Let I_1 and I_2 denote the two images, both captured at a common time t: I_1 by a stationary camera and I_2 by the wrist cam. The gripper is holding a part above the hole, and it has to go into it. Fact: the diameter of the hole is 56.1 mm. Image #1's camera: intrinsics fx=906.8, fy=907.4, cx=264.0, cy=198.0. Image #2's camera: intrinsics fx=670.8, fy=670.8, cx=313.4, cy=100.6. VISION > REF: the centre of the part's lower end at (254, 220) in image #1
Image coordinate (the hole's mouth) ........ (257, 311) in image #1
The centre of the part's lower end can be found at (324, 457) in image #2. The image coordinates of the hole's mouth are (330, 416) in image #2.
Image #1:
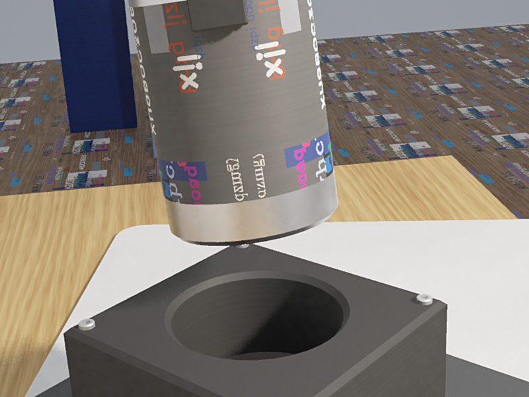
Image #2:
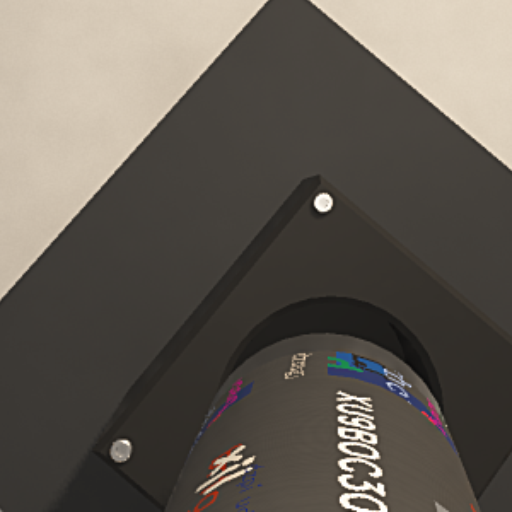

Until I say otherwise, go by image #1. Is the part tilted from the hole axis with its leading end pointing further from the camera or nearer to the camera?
nearer
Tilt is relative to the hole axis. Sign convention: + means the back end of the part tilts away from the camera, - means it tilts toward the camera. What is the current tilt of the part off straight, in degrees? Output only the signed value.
+7.3
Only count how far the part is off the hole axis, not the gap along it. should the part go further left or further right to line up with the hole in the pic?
further left
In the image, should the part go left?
Yes
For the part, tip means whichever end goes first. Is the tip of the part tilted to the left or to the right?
The tip is tilted to the right.
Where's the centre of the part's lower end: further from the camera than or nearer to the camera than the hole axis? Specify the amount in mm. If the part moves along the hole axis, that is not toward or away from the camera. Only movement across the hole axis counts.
5 mm further
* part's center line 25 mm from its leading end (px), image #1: (242, 143)
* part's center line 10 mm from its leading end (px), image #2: (324, 482)
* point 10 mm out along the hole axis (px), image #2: (335, 429)
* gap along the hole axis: 30 mm
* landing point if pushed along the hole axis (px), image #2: (311, 413)
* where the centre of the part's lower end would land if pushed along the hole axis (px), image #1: (259, 303)
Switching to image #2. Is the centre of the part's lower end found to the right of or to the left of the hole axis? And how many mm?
4 mm left
